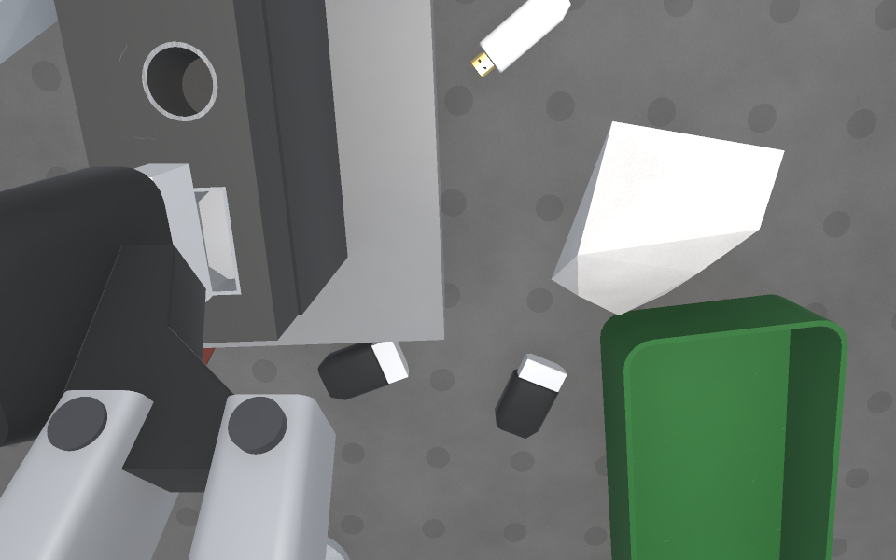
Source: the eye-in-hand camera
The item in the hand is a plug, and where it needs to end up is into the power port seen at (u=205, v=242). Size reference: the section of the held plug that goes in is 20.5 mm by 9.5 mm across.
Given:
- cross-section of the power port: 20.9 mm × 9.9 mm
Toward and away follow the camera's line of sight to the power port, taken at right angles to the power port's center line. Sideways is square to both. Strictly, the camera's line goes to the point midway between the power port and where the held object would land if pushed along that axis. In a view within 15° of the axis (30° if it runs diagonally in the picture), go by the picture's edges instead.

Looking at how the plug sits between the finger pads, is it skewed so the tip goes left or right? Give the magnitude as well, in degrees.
2 deg right
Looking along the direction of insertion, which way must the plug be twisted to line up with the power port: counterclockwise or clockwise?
counterclockwise
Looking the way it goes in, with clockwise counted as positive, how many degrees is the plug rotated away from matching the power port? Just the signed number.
+2
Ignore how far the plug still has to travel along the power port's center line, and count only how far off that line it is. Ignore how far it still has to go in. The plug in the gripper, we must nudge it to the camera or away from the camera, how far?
Away from the camera, 10 mm.
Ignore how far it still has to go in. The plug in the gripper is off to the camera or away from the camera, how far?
To the camera, 10 mm.
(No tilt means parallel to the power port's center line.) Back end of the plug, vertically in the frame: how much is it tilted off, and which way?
5°, down
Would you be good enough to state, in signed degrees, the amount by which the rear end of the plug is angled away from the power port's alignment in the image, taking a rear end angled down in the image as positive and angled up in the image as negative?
+5°
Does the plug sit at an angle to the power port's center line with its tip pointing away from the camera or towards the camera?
Towards
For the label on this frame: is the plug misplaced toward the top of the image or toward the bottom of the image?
Top
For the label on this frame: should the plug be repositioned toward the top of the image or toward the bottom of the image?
Bottom
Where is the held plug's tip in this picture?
(171, 232)
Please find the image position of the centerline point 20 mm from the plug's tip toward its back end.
(83, 282)
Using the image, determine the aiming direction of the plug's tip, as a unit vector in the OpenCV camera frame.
[0.03, -0.38, 0.93]
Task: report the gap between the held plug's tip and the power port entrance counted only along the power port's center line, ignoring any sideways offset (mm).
28
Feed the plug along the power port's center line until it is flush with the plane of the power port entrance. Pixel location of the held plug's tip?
(241, 206)
